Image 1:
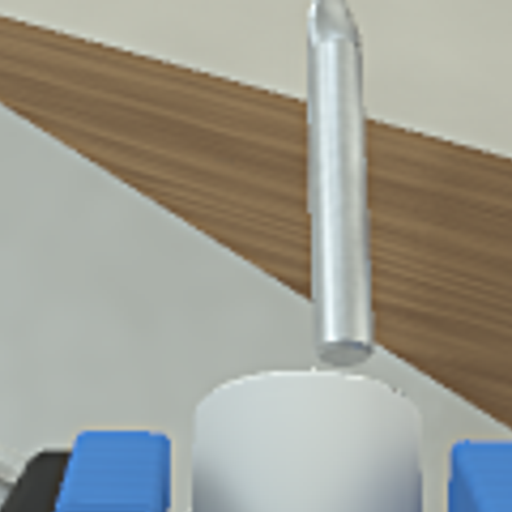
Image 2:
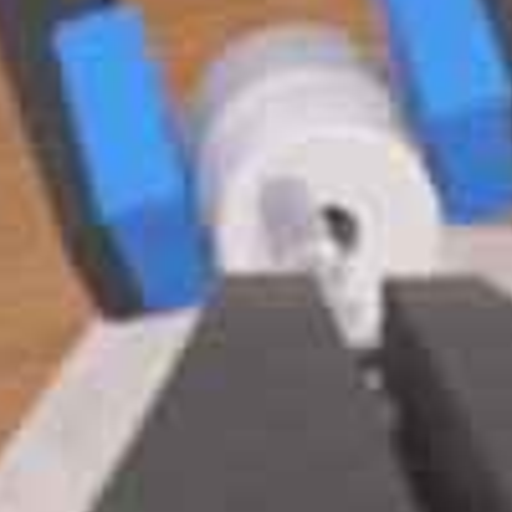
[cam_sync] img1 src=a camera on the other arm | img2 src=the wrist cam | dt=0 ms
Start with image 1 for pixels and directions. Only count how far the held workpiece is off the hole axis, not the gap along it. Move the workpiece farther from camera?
Yes
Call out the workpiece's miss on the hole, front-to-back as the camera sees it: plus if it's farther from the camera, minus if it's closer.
-3.7 mm
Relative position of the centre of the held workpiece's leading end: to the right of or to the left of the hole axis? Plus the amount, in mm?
2.7 mm right
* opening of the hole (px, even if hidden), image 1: [306, 413]
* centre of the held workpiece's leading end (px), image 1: [343, 357]
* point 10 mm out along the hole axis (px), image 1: [306, 286]
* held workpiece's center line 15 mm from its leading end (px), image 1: [337, 167]
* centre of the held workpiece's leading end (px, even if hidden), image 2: [284, 202]
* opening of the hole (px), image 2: [330, 234]
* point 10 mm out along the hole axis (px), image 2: [341, 269]
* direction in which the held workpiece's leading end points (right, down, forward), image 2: [-0.01, -0.11, 0.99]
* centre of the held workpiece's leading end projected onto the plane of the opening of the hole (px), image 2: [282, 193]
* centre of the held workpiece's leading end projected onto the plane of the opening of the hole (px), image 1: [344, 392]
